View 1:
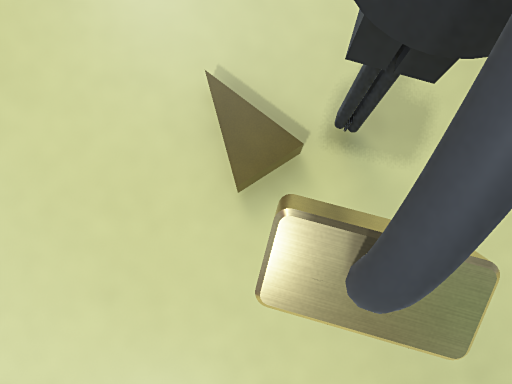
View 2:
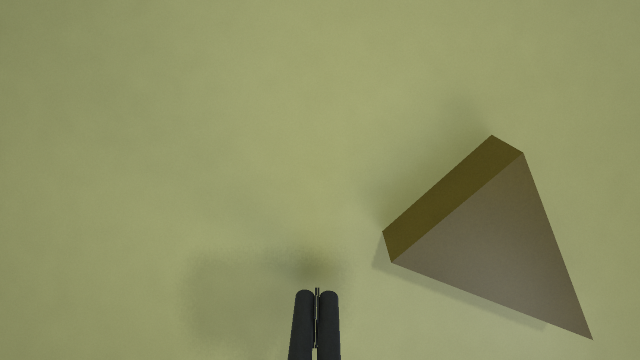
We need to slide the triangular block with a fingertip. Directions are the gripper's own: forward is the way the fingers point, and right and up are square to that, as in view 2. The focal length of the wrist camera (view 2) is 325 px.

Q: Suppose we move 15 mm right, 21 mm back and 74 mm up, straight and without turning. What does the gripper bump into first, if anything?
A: Nothing

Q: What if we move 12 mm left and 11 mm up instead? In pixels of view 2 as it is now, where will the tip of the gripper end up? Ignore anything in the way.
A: [283, 277]
